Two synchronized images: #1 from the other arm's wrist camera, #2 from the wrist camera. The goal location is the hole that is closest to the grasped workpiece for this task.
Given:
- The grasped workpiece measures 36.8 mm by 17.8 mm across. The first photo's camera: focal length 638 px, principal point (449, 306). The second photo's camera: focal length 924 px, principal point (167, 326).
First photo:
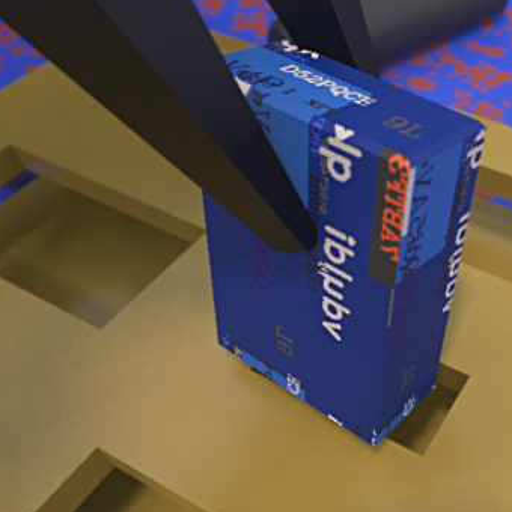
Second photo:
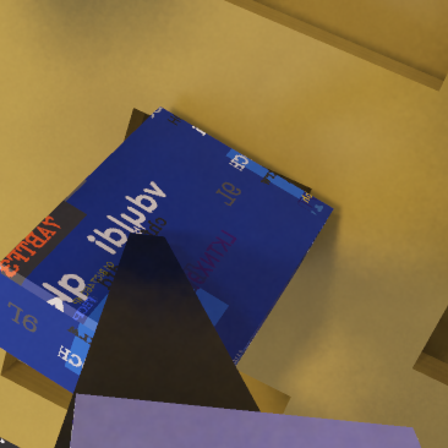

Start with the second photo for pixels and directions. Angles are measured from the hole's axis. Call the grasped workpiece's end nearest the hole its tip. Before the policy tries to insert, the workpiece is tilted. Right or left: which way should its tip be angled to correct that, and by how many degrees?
Left, 6 degrees
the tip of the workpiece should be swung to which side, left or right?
left
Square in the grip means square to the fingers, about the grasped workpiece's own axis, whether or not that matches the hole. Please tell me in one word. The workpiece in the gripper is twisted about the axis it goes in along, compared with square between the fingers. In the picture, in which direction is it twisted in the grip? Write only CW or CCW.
CW
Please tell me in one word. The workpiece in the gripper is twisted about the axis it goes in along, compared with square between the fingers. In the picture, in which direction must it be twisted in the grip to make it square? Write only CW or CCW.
CCW
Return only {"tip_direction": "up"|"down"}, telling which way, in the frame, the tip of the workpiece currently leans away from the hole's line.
{"tip_direction": "up"}
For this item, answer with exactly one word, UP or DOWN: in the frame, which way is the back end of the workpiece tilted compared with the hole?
DOWN
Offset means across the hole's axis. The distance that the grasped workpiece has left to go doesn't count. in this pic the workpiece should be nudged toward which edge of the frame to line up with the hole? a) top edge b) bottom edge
b
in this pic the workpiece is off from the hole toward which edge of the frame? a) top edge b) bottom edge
a
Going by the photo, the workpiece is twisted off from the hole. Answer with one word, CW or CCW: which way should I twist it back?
CCW
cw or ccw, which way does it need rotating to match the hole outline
ccw
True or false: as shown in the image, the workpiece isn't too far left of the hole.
True
